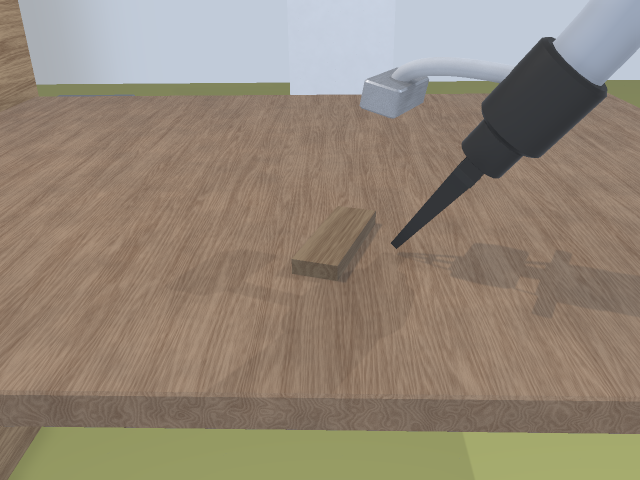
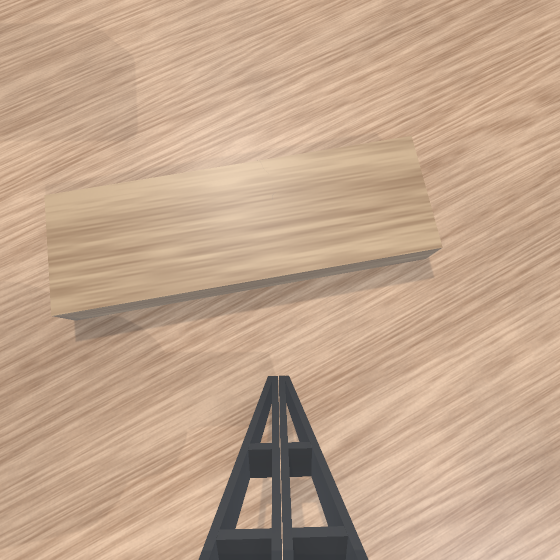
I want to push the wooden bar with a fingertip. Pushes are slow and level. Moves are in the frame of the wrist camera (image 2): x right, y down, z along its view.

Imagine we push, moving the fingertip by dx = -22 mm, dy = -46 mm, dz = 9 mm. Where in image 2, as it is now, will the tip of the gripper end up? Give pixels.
[215, 244]

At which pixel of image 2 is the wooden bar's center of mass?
[243, 228]

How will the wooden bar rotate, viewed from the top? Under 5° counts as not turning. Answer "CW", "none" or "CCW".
CW

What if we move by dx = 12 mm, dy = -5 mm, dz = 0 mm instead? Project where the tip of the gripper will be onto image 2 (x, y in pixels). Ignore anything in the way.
[315, 368]

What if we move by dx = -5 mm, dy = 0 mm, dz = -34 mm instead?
[257, 428]

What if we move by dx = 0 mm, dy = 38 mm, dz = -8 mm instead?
[277, 522]

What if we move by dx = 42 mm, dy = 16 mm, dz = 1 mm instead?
[408, 433]

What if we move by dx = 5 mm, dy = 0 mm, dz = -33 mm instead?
[299, 425]

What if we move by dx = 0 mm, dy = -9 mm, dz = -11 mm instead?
[278, 364]
